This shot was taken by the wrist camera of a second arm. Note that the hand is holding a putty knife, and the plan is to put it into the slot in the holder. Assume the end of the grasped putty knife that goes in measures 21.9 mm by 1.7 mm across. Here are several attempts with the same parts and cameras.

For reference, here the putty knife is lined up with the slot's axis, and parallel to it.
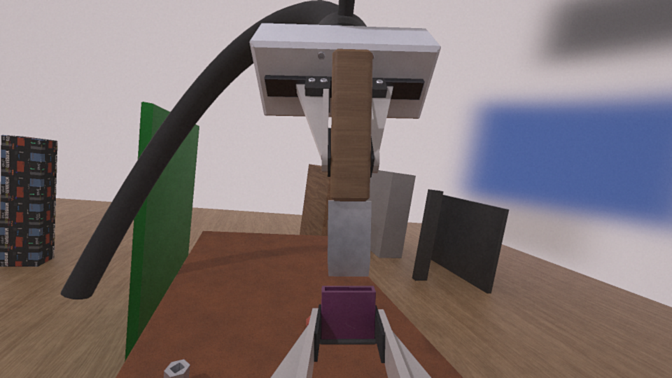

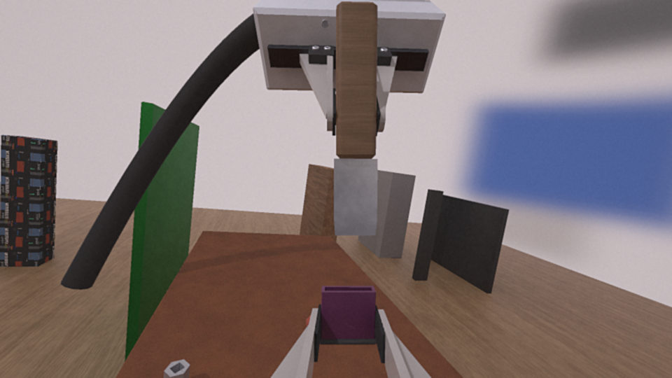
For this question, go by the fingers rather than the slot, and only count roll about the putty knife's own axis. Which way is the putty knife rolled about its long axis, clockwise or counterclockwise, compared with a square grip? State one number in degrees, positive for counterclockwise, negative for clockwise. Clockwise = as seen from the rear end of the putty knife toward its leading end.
0
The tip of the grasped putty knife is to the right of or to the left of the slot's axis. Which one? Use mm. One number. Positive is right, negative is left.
3.1
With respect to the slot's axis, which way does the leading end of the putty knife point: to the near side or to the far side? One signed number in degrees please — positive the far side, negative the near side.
1
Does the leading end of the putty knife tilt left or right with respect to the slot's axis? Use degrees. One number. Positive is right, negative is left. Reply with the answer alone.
1
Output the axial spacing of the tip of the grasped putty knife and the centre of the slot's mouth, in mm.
28.3 mm

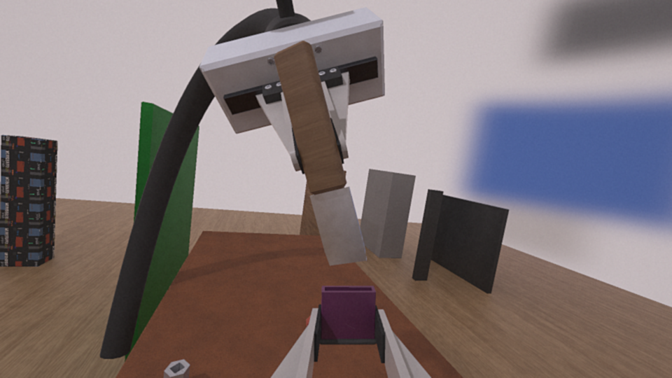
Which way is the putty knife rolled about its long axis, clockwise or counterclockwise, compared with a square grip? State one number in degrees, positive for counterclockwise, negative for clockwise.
-20
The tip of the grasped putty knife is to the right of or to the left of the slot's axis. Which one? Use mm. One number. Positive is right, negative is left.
-0.4
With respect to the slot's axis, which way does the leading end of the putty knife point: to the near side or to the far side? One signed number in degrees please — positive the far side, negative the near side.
1
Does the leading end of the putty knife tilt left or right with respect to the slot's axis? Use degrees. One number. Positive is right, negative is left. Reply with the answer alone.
15
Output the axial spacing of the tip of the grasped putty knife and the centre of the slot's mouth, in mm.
12.9 mm

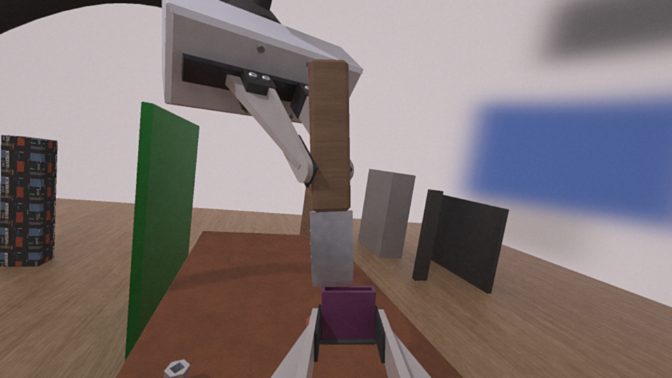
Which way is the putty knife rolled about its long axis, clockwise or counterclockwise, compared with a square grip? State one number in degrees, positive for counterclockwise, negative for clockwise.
-29
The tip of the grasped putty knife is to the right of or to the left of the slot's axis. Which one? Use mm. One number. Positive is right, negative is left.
-8.1
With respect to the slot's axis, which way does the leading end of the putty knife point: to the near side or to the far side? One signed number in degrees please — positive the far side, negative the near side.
1
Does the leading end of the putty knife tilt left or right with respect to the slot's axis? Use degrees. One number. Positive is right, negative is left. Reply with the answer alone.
2
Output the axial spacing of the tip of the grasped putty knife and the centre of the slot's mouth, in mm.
1.6 mm

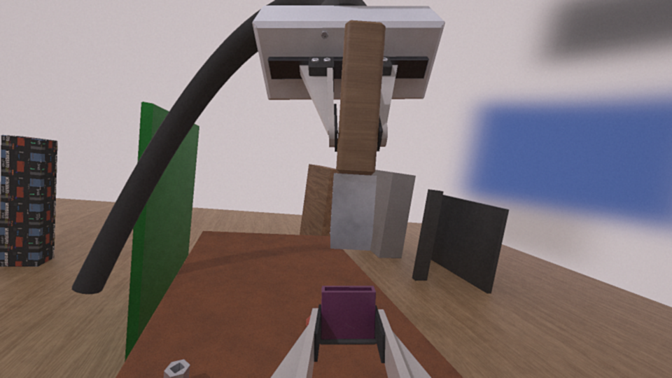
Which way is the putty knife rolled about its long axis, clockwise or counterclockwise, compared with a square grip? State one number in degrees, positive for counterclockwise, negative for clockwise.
0
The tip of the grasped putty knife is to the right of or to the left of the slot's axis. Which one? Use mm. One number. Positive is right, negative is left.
0.6
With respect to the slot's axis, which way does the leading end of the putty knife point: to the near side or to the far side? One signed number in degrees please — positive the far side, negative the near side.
1
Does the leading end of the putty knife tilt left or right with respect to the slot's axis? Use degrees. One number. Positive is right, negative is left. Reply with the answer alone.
-3
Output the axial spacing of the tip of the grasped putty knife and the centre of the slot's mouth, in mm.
20.4 mm

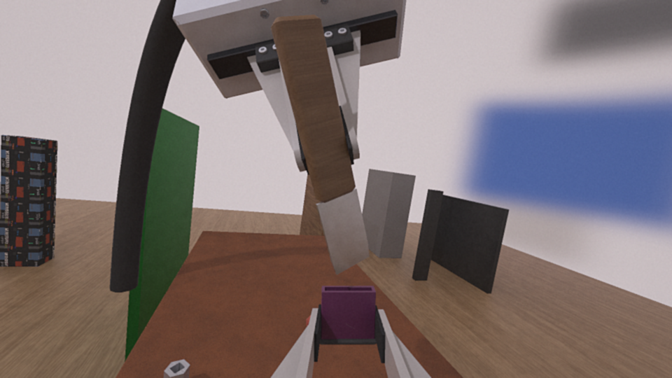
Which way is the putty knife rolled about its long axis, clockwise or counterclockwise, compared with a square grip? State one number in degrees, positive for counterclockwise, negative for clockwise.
27
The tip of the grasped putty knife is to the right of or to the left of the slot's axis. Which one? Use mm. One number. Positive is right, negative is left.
2.2
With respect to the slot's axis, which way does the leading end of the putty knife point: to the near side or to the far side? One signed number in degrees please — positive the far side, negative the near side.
16
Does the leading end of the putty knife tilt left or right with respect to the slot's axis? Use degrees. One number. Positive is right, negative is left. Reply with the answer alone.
12
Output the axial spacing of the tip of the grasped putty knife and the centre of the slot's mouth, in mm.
12.5 mm

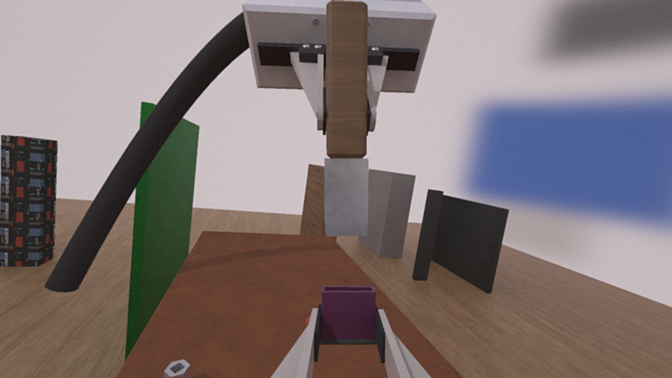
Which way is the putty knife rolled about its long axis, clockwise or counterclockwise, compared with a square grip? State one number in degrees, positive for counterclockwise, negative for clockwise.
0
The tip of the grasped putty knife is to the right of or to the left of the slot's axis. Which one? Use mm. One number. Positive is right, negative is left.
-1.6
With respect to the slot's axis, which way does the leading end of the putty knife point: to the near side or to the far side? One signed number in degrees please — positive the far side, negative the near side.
0
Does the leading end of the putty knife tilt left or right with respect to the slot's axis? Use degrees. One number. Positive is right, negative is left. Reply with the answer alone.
1
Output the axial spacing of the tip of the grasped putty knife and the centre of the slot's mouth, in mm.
28.3 mm

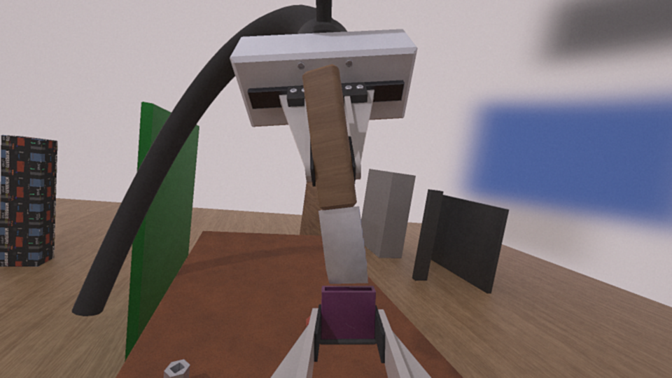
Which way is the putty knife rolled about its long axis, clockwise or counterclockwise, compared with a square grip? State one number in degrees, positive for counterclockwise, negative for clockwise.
-19
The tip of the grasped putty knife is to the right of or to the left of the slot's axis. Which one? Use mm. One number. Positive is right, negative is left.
-0.1
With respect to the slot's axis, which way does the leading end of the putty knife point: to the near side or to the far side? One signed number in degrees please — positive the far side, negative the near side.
-4
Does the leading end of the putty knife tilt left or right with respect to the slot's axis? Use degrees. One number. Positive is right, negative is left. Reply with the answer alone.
9
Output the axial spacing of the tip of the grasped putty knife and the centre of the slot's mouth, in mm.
3.1 mm
